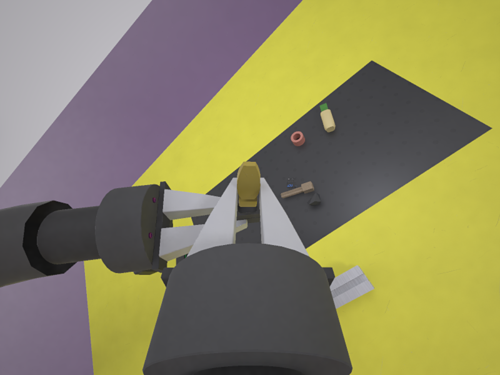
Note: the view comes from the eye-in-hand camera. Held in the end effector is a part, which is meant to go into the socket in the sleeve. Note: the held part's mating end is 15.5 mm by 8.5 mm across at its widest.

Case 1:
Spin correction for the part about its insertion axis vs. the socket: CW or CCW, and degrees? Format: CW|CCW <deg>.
CCW 7
